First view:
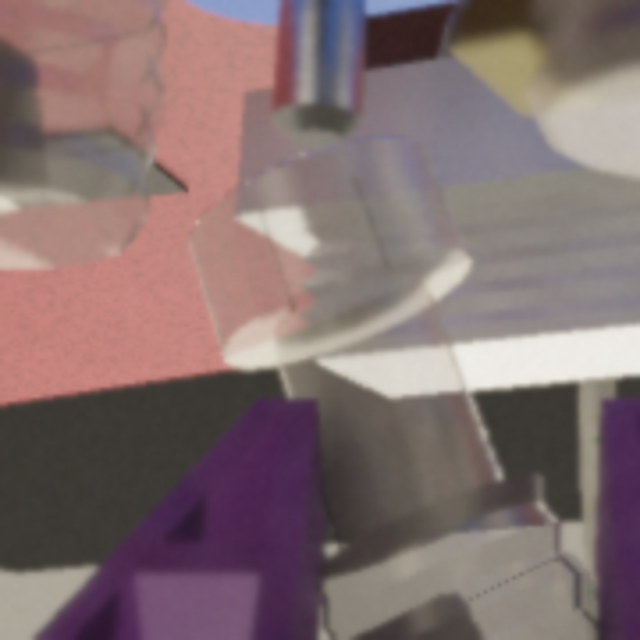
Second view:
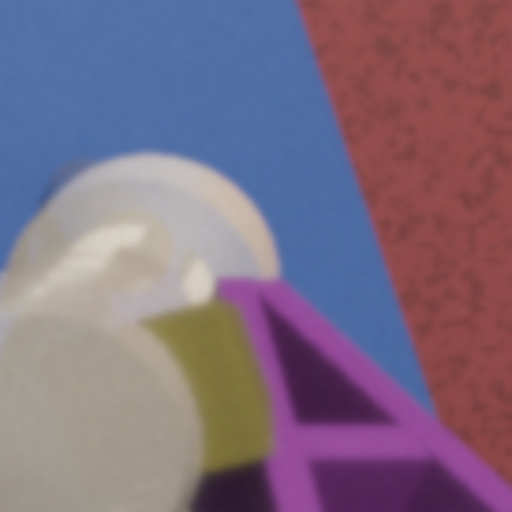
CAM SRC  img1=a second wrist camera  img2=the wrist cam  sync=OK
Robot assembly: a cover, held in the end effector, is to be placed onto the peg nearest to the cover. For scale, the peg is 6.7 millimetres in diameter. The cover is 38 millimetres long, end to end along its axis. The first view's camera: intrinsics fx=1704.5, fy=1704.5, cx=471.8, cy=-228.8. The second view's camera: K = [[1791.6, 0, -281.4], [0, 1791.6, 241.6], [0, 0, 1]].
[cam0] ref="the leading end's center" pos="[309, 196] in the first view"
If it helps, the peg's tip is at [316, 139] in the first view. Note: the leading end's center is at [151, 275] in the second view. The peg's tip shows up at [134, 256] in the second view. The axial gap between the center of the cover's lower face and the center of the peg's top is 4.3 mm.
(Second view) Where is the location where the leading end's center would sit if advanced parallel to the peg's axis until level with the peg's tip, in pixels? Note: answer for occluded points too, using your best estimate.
[137, 259]
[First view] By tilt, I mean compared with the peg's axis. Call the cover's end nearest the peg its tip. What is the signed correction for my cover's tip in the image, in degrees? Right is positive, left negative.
21.6°
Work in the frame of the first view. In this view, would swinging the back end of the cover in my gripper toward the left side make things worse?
No
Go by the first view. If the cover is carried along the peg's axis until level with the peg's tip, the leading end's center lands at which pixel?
[312, 138]
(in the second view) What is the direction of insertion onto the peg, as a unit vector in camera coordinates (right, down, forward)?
[0.00, -0.26, 0.97]
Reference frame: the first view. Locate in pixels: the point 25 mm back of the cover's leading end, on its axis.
[434, 550]
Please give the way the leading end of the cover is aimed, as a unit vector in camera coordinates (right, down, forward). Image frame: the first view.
[-0.37, -0.79, 0.49]
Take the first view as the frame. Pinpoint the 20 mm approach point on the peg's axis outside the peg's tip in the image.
[301, 427]
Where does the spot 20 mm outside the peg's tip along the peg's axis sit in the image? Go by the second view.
[203, 338]
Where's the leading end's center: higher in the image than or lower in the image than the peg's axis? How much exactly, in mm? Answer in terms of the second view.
lower, 0.2 mm
